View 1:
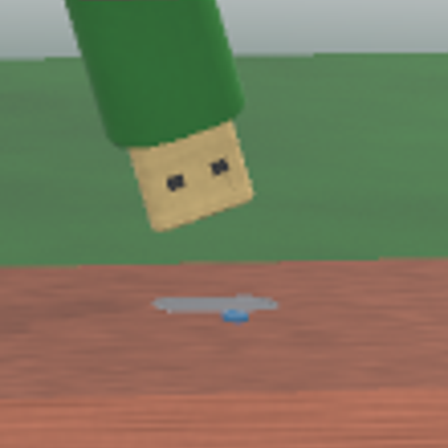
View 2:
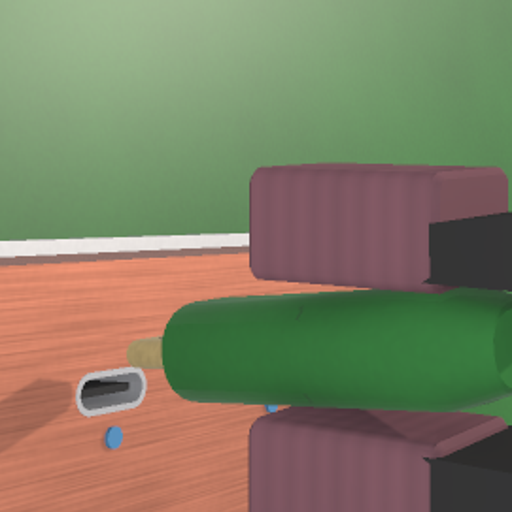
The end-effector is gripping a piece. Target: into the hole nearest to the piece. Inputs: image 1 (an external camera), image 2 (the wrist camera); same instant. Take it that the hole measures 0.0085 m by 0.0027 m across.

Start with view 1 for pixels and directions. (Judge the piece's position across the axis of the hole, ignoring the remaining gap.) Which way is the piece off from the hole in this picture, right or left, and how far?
Left, 1.1 mm

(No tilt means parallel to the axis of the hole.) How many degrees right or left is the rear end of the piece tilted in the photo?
18° left.

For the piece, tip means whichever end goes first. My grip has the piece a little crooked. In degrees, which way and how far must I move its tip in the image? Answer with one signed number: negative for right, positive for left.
18°

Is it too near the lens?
No

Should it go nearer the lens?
Yes

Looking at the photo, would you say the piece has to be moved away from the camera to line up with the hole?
No
